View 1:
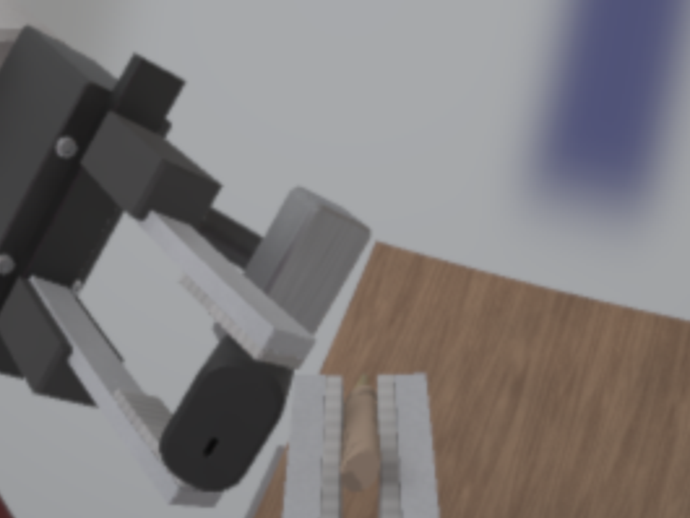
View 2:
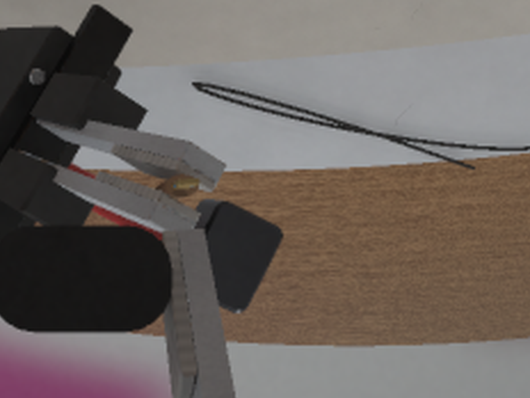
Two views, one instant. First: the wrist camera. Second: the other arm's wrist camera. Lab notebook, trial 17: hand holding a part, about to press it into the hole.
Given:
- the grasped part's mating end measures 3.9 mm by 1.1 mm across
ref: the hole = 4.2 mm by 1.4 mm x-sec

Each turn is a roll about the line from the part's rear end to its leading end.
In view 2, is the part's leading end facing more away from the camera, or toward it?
Toward
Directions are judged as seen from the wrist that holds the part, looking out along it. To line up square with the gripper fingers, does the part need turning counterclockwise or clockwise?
Counterclockwise
